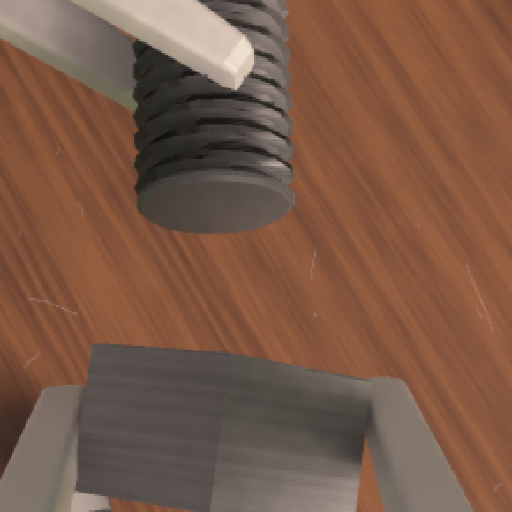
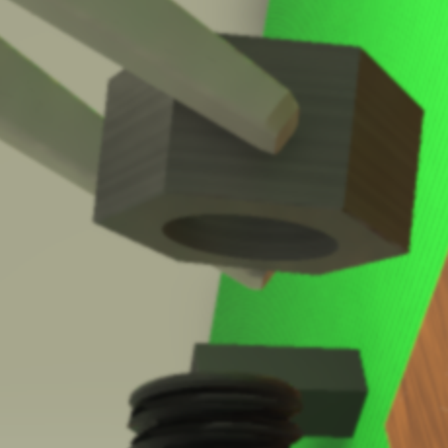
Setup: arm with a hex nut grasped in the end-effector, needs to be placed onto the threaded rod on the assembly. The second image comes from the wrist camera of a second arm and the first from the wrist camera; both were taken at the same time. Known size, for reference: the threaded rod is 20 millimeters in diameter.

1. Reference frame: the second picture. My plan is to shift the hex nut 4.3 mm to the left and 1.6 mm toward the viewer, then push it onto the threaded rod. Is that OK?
Not yet. Tilt the hex nut's rear end 7 degrees to the left and 9 degrees away from the viewer, pivoting on its leading end. Then make that move, and slide it straight on.

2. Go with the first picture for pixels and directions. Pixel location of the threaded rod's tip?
(215, 209)

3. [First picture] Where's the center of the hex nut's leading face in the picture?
(231, 368)

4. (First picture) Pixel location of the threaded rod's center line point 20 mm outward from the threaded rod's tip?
(219, 369)

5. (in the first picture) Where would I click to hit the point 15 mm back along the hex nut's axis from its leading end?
(215, 490)

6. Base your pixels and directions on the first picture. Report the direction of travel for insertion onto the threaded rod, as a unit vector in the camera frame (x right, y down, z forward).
[-0.02, -0.98, 0.22]

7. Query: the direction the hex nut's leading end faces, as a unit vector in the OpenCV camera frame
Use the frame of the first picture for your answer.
[0.14, -0.99, 0.09]

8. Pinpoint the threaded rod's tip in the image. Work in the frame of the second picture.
(214, 394)

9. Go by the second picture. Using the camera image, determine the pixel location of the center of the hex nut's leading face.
(250, 239)

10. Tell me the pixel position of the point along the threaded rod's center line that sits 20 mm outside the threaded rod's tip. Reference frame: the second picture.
(212, 226)

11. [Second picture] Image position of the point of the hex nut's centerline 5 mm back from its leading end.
(254, 196)

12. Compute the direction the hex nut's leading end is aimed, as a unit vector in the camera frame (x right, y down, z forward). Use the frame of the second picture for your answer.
[-0.11, 0.99, -0.02]

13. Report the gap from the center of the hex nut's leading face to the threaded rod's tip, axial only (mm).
19.0 mm

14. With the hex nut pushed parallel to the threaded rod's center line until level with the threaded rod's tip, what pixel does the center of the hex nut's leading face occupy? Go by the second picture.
(253, 397)

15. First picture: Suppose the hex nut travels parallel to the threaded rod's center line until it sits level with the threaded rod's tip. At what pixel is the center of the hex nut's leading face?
(227, 221)

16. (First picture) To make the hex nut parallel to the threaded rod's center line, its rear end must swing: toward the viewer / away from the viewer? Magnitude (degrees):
Toward, 7 degrees

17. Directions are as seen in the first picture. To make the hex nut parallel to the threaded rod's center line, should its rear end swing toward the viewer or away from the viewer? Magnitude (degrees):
Toward, 7 degrees
